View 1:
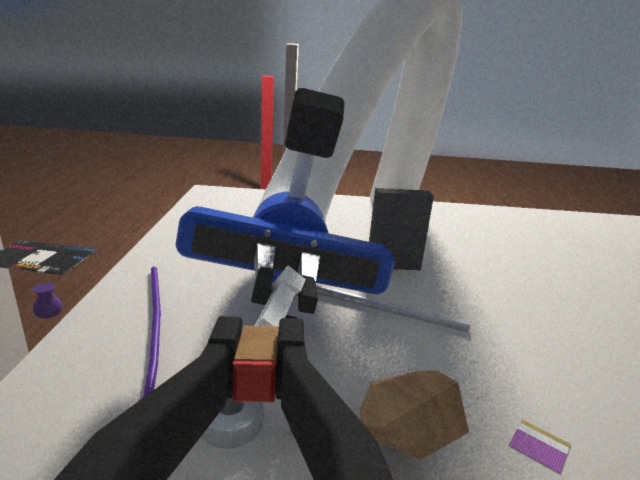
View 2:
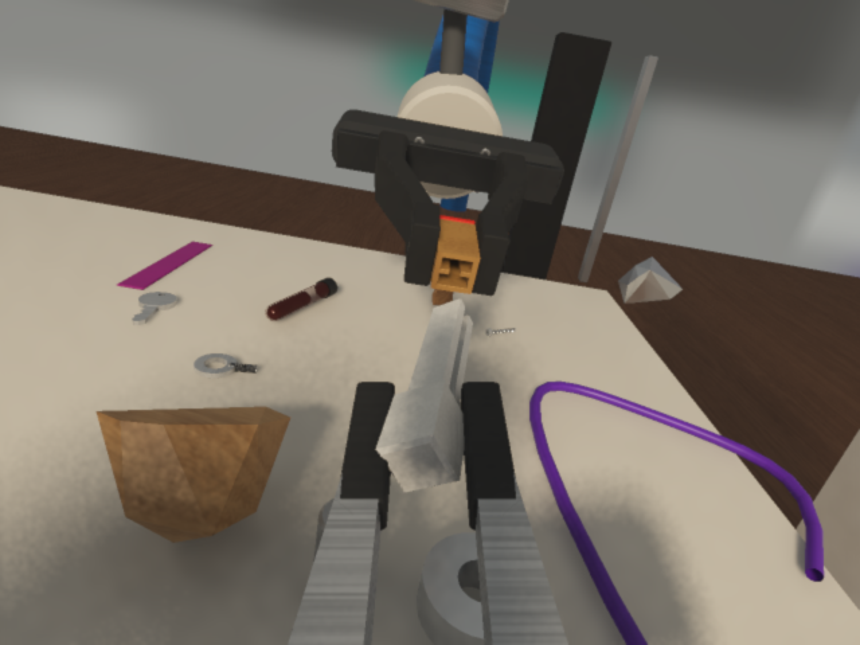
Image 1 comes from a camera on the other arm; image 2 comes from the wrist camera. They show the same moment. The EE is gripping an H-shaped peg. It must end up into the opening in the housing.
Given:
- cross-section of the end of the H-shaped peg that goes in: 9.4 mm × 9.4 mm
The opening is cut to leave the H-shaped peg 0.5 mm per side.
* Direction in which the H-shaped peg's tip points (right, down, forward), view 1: [-0.11, 0.28, -0.95]

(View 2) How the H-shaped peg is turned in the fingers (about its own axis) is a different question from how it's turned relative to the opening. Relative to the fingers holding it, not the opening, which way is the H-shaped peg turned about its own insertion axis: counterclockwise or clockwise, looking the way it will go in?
Counterclockwise

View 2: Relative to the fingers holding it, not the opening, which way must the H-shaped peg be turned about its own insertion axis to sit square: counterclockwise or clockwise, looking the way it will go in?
Clockwise
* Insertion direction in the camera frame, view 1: [0.05, 0.23, -0.97]
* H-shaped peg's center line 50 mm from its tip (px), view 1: (285, 289)

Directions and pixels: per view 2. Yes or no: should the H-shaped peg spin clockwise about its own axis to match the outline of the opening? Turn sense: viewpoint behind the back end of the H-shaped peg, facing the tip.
Yes

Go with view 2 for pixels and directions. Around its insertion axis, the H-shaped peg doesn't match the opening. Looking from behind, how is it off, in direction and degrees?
Counter-clockwise by 35.6°

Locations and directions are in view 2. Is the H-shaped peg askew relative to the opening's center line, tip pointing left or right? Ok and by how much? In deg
Right, 8.0 degrees

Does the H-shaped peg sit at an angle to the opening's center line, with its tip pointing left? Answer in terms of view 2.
No

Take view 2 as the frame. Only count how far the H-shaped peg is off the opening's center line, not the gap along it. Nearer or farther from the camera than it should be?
farther
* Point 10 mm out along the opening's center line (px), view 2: (455, 288)
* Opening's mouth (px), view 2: (454, 273)
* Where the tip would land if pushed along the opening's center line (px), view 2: (451, 283)
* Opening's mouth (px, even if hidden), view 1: (261, 342)

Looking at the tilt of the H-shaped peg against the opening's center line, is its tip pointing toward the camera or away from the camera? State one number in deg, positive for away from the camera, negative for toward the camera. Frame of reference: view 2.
5.4

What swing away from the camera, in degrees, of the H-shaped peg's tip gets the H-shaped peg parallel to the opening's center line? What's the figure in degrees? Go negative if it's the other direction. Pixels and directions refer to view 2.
-5.4
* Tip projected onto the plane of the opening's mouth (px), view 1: (261, 351)
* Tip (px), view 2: (453, 315)
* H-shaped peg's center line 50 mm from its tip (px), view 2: (428, 420)
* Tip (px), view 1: (265, 331)

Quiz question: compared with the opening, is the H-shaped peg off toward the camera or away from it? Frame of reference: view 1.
Away from it

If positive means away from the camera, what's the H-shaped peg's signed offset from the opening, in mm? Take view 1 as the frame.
+4.1 mm
